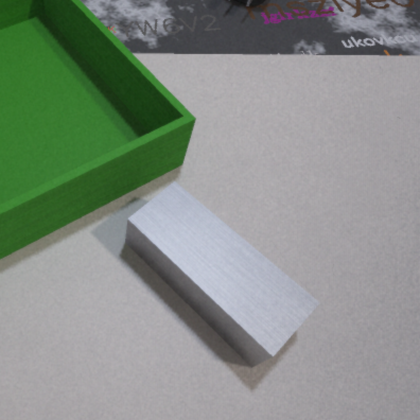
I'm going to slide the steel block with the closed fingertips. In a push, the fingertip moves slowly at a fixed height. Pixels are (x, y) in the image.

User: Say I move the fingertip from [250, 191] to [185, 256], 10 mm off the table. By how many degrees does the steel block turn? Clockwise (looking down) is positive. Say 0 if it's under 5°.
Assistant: -33
